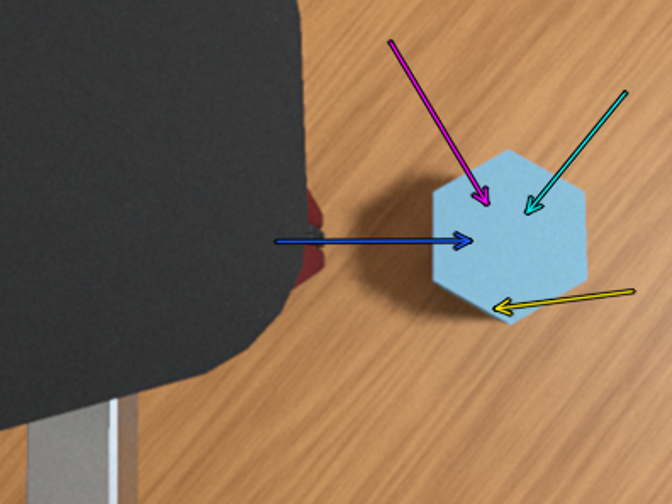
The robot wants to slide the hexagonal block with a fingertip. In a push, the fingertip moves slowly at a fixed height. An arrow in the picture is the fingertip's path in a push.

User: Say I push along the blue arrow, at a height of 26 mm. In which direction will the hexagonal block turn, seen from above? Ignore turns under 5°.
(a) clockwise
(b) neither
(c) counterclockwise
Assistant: b
